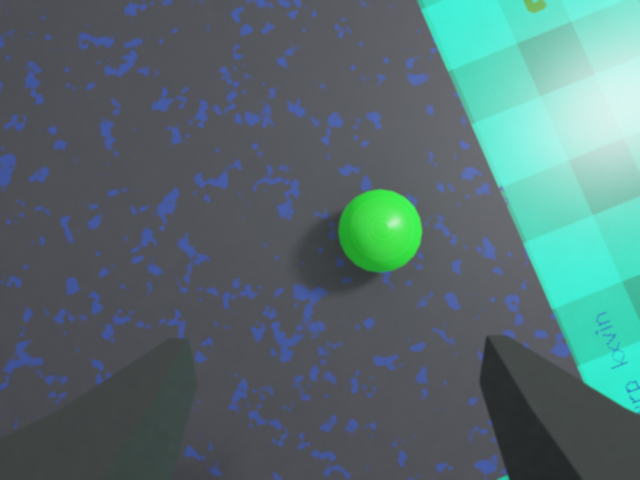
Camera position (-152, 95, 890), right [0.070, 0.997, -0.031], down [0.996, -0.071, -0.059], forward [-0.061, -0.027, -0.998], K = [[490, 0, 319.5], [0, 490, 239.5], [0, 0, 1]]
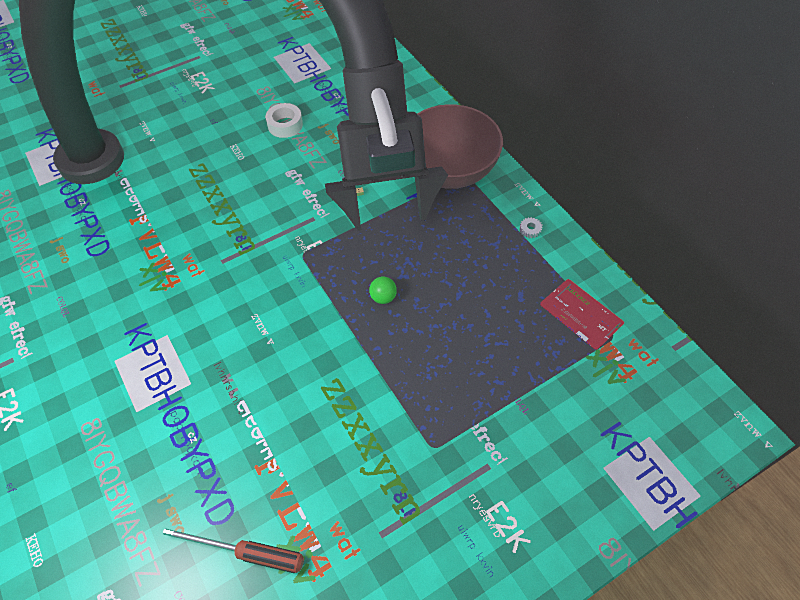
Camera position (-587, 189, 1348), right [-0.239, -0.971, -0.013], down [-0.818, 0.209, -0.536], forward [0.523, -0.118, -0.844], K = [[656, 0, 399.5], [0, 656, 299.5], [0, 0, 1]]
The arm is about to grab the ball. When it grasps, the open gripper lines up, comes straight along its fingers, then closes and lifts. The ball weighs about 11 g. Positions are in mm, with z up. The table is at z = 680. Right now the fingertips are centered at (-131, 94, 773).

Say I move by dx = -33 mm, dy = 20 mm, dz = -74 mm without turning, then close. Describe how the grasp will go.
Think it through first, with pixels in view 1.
Open fingertips: (293, 236) and (468, 233)
Their height above the table: 19 mm
Way in: clear.
The fingers overlap it by 12 mm from their tips.
Width at the pads: 30 mm
Once gripped, the pads press on it about 15° from head-on.
Weight: about 11 g
Center of mass: (379, 231)
The pads can hold that.
Answer: It's held firmly, and lifts cleanly.
